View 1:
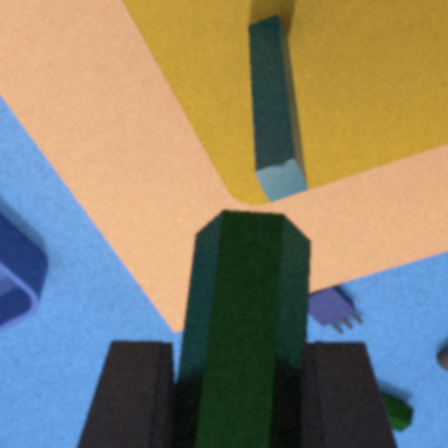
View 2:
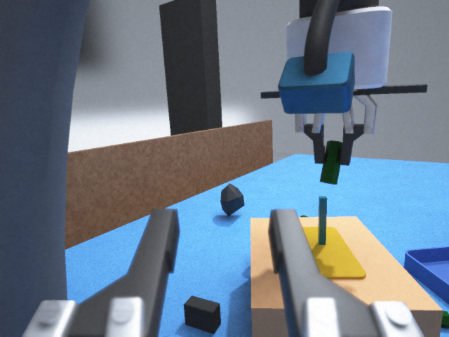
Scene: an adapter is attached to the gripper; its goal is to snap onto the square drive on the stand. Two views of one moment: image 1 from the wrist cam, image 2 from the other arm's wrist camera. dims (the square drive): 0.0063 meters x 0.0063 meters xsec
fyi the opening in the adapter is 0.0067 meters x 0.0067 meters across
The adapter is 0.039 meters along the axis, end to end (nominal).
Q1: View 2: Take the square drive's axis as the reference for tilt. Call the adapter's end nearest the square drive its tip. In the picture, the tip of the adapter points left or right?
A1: left

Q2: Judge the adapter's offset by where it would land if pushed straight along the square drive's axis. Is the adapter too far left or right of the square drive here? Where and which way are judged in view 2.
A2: right

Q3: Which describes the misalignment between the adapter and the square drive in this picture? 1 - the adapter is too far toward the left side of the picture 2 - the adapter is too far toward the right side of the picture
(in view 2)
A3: 2

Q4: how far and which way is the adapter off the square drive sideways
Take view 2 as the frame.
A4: 4.3 mm right

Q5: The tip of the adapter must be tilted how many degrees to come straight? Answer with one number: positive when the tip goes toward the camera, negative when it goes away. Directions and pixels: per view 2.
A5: -19°

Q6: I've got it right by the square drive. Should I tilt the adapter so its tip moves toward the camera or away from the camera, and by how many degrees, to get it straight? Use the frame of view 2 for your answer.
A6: Tip away from the camera, 19°

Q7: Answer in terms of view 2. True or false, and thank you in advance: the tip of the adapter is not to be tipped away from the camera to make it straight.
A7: False

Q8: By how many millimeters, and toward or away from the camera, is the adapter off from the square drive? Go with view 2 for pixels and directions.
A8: 2.7 mm toward the camera.
